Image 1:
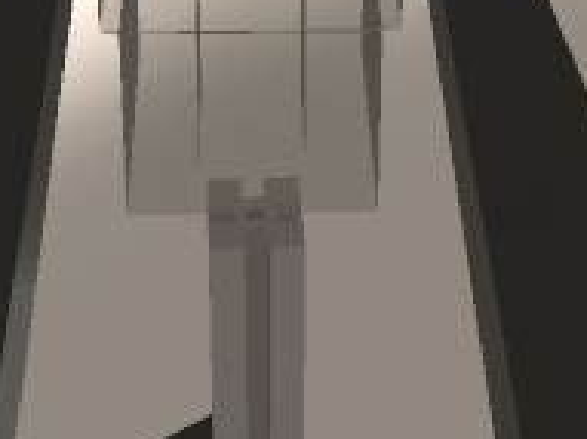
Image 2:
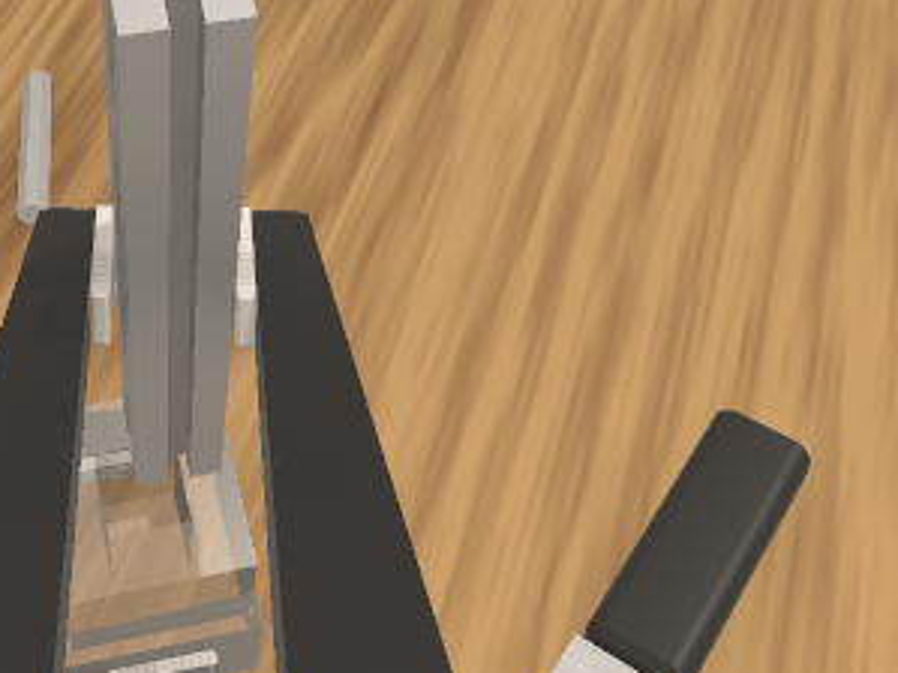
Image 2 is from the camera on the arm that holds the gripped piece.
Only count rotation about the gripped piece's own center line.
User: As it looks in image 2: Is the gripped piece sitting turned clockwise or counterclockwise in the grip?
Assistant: Counterclockwise
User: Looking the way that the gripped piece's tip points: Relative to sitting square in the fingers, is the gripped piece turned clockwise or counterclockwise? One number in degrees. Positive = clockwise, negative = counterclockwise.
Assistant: -10.4
